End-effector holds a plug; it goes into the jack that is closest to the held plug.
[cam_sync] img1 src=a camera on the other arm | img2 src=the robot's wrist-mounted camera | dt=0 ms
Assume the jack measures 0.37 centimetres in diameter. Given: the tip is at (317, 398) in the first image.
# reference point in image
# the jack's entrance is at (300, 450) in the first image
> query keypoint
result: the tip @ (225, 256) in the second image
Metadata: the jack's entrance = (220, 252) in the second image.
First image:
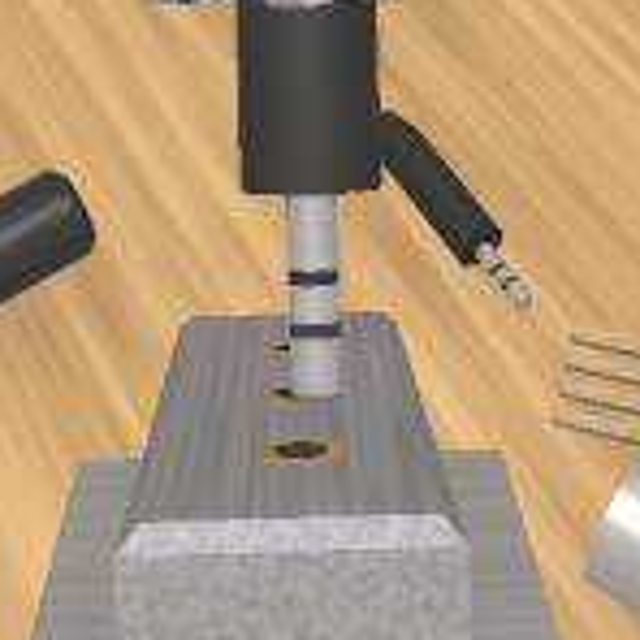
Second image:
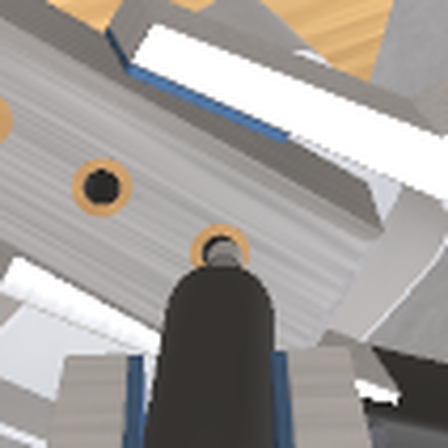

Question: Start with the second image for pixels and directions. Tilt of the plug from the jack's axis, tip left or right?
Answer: right

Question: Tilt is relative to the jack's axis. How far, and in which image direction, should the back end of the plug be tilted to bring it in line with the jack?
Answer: 3.1° to the right

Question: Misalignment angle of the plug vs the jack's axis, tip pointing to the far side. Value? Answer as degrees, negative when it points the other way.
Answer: +1.3

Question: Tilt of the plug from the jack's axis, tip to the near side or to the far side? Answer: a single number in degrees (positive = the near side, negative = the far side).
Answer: -1.3

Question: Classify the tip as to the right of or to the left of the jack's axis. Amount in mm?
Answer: 1 mm right

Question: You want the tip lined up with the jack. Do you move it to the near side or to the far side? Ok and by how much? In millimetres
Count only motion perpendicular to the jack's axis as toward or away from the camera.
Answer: 1 mm to the far side
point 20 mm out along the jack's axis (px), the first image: (295, 151)
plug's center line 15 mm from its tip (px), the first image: (310, 173)
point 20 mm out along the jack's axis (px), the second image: (223, 344)
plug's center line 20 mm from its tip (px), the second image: (217, 346)
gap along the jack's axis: 3 mm
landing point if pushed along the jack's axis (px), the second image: (225, 242)
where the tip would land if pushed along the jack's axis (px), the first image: (318, 449)
